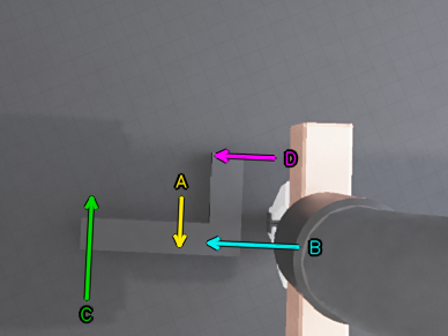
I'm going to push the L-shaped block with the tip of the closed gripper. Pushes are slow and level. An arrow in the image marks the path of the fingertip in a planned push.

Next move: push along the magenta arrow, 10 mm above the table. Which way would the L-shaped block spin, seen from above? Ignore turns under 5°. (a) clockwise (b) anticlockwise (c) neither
b
